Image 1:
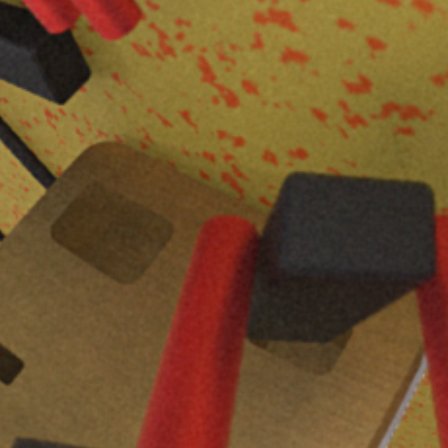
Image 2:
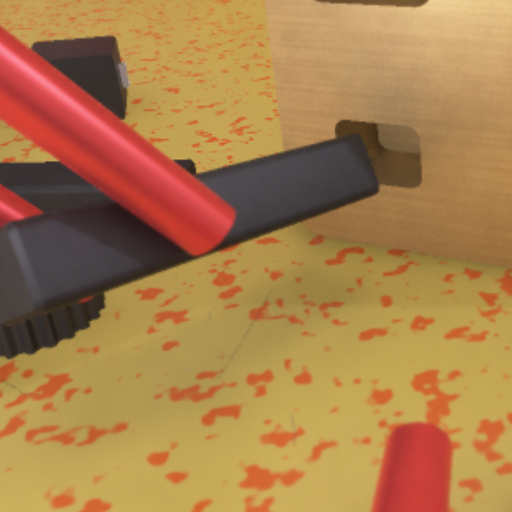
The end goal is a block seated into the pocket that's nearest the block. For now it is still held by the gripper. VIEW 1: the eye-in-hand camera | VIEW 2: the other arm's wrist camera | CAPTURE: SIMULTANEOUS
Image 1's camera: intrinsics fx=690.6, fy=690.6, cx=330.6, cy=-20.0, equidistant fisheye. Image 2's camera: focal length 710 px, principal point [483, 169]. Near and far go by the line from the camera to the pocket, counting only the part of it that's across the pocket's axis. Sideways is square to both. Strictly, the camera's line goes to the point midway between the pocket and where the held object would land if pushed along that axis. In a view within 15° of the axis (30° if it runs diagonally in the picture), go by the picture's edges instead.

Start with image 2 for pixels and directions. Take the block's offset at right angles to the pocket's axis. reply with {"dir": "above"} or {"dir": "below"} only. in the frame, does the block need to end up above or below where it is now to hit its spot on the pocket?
{"dir": "below"}
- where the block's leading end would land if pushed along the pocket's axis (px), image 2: [380, 145]
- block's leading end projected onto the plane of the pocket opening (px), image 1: [292, 338]
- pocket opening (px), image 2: [378, 154]
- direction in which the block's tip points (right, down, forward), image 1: [-0.20, 0.59, 0.78]
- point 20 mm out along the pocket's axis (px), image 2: [336, 186]

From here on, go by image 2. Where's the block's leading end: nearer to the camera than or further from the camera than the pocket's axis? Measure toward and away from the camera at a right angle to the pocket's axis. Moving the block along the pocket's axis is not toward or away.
nearer
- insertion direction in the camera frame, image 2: [0.32, -0.37, 0.87]

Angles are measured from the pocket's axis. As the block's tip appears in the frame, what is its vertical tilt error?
Tip tilted down
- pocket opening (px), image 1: [299, 332]

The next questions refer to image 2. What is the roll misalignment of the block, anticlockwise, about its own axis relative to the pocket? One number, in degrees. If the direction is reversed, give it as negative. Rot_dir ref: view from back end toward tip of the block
28

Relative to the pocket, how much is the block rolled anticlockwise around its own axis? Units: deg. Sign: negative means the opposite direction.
28
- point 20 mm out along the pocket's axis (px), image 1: [292, 298]
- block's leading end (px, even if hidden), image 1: [285, 310]
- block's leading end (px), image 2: [344, 172]

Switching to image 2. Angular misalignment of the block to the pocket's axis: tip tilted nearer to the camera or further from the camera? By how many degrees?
nearer, 11°

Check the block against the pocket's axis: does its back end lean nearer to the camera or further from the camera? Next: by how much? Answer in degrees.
further, 11°
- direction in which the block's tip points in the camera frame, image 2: [0.60, -0.23, 0.77]
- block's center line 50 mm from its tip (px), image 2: [115, 243]
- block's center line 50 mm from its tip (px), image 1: [334, 256]
